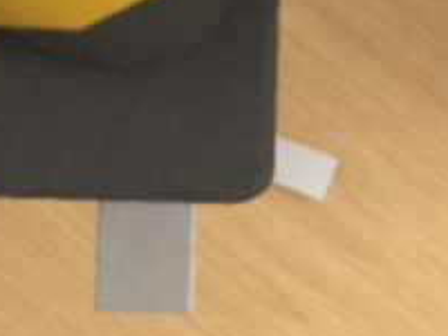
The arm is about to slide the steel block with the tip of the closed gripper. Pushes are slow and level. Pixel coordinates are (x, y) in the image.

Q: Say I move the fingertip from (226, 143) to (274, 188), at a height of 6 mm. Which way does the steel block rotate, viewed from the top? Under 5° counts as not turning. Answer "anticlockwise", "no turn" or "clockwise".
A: anticlockwise
